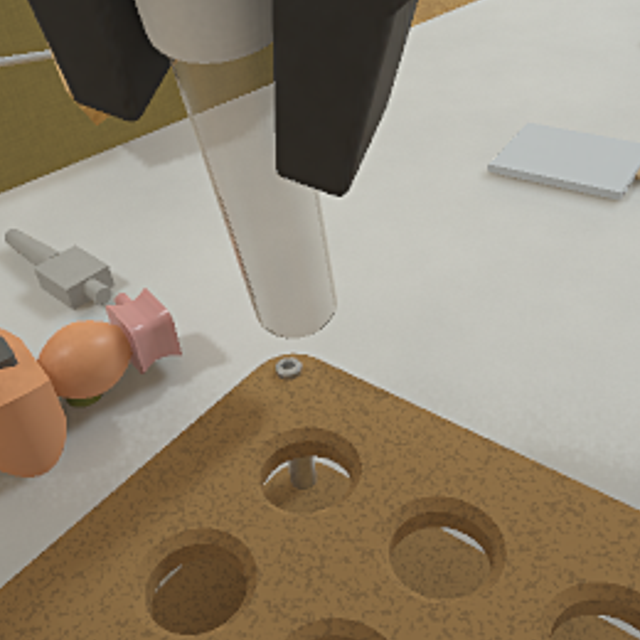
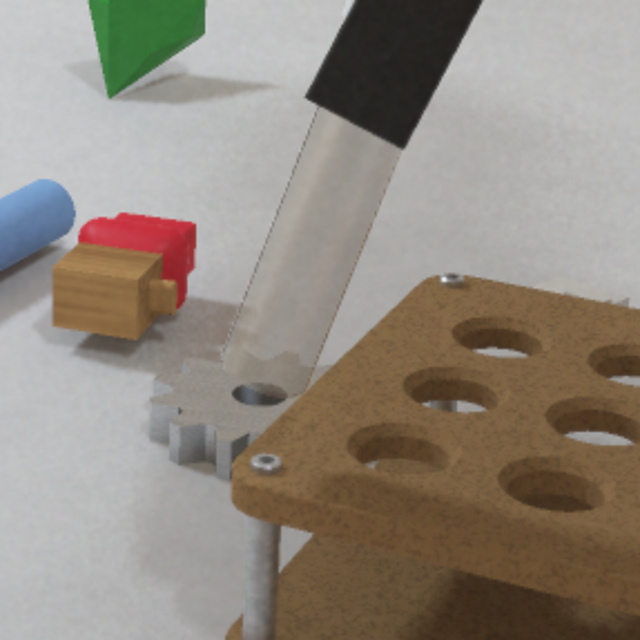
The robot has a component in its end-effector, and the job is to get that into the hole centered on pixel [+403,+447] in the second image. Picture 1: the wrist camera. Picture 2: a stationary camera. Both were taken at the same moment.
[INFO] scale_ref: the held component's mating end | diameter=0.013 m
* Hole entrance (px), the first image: (304, 469)
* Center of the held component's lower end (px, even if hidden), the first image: (296, 306)
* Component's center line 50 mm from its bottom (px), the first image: (228, 33)
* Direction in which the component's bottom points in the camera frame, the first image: [0.14, 0.49, 0.86]
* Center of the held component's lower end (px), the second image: (261, 377)
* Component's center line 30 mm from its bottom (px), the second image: (336, 186)
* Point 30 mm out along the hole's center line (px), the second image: (416, 256)
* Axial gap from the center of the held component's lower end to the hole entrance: 13.2 mm
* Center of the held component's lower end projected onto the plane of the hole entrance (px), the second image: (258, 460)
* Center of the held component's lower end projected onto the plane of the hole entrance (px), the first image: (303, 367)
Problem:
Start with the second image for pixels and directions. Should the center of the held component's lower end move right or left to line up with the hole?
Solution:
Right
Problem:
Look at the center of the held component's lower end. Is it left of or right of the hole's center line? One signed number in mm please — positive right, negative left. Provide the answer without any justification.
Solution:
-21.0
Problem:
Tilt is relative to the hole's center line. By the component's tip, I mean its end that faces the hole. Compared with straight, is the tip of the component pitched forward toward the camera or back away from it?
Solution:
The tip is pitched forward toward the camera.
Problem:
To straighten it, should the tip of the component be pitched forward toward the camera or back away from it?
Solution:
The tip should be pitched back away from the camera.
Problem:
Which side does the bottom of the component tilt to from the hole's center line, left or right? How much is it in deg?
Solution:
Left, 18°
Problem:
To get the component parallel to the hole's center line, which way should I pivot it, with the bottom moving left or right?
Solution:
Right
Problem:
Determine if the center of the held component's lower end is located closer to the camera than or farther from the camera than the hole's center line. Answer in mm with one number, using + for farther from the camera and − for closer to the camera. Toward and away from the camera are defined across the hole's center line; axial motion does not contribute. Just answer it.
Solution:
-6.9
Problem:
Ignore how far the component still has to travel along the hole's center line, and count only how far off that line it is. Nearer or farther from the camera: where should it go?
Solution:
farther
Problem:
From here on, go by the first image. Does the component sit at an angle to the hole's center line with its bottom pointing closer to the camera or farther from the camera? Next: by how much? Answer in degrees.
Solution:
Farther, 17°
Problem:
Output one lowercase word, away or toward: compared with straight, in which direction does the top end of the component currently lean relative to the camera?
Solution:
toward
